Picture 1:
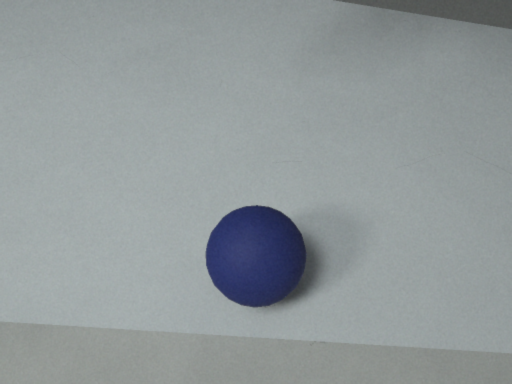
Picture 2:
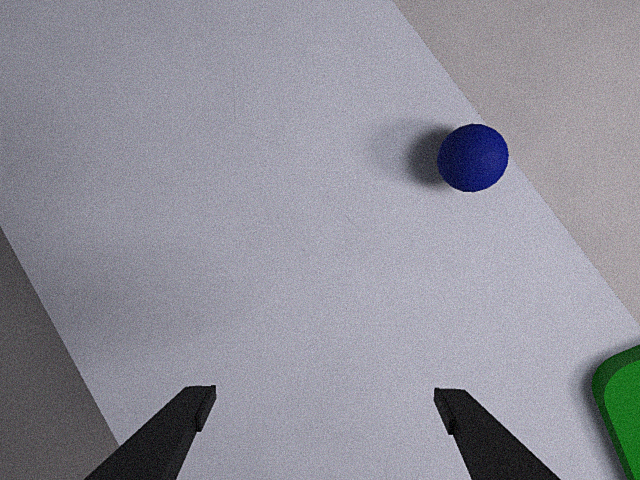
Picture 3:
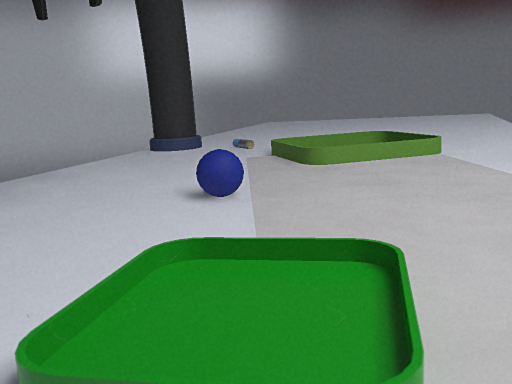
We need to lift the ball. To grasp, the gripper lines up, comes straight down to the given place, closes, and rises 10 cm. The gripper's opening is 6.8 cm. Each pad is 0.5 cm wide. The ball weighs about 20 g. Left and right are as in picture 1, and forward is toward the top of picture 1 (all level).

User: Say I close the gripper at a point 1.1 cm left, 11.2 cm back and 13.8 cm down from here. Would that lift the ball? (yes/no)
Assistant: yes
